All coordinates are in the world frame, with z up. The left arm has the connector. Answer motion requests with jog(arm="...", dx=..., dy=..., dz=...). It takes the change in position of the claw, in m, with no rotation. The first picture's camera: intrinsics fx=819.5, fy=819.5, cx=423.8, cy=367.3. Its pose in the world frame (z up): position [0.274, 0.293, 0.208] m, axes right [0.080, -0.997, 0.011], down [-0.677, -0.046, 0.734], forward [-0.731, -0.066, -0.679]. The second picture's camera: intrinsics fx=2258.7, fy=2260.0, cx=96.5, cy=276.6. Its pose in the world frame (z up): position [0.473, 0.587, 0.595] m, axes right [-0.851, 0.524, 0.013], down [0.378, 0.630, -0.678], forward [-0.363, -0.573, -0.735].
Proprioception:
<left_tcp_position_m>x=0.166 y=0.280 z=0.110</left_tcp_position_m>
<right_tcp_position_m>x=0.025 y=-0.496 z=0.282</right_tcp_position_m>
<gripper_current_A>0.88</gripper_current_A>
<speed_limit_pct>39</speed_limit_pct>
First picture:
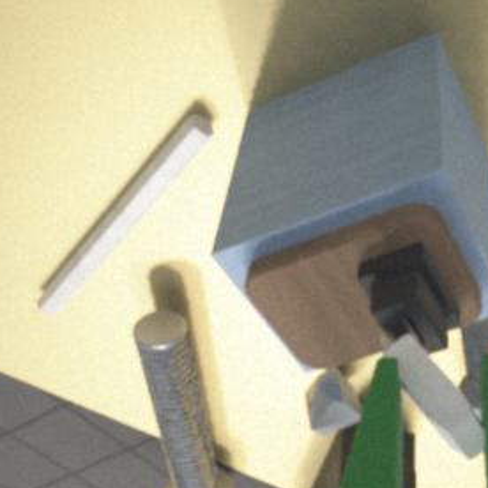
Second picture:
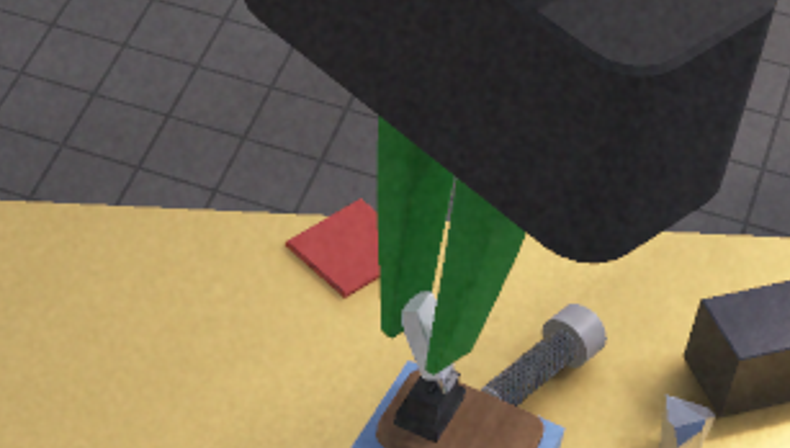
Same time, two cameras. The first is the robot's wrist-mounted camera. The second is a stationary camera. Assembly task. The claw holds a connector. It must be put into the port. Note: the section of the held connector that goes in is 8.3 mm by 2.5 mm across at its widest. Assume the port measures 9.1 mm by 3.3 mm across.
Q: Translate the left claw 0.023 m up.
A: jog(arm="left", dx=0.000, dy=0.000, dz=0.023)
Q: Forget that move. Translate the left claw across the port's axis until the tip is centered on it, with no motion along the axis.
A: jog(arm="left", dx=0.003, dy=-0.004, dz=0.000)
